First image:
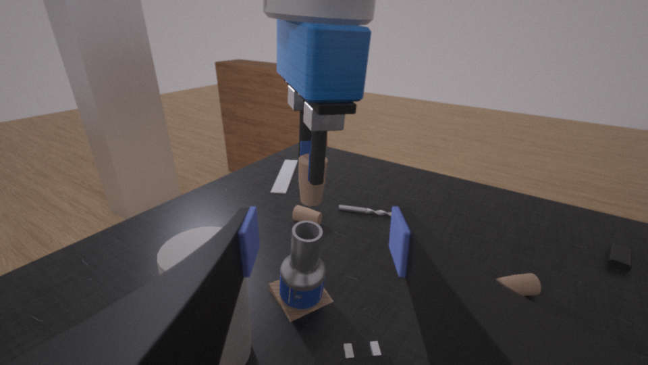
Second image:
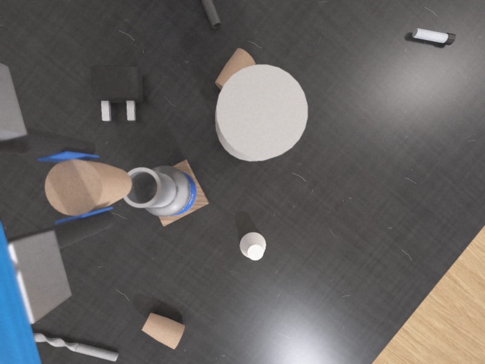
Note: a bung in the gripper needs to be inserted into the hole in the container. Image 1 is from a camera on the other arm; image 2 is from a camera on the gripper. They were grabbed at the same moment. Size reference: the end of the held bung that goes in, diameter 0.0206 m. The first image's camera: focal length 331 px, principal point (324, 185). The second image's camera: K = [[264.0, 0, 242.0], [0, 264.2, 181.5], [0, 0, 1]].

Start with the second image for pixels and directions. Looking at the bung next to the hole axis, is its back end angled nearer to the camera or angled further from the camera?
Nearer

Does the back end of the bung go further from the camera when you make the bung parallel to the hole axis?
Yes

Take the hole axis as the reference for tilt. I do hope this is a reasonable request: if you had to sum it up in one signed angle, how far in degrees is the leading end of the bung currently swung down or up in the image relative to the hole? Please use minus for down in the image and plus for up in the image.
+6°

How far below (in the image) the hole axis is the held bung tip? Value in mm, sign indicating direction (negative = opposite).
0
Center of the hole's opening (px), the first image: (307, 230)
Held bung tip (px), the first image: (310, 200)
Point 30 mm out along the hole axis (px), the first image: (310, 203)
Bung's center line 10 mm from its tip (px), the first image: (311, 189)
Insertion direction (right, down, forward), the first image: [-0.11, 0.81, 0.58]
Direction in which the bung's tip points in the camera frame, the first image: [-0.07, 0.87, 0.49]
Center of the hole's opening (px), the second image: (141, 187)
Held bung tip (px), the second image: (116, 183)
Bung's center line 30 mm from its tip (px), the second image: (82, 186)
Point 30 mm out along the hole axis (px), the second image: (119, 184)
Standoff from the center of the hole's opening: 33 mm
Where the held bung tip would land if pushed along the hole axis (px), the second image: (140, 187)
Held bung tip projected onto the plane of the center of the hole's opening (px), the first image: (307, 230)
